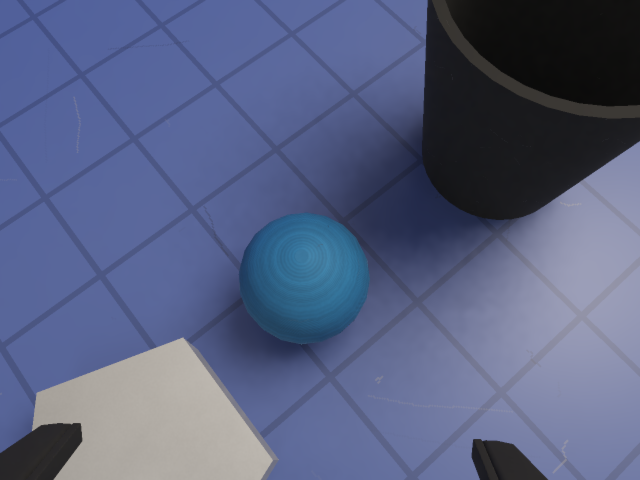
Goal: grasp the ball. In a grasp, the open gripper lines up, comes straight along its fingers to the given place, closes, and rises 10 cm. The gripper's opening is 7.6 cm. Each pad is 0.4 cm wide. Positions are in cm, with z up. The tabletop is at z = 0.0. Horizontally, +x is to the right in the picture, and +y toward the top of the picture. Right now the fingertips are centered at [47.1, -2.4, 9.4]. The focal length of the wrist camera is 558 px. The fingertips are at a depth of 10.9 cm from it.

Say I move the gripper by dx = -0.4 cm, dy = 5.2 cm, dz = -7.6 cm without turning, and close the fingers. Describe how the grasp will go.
It's held firmly, and lifts cleanly.

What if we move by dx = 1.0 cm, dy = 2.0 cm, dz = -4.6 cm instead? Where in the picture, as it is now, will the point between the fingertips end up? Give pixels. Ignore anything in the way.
[327, 368]

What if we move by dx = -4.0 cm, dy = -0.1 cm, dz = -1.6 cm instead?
[103, 444]

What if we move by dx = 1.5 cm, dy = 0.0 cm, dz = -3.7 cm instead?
[345, 443]

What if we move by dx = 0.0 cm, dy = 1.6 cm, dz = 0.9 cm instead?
[274, 348]

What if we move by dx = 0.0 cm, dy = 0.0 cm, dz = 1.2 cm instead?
[269, 437]

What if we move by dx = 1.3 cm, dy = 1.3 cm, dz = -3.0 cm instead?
[339, 387]

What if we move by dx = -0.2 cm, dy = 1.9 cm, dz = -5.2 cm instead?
[285, 373]
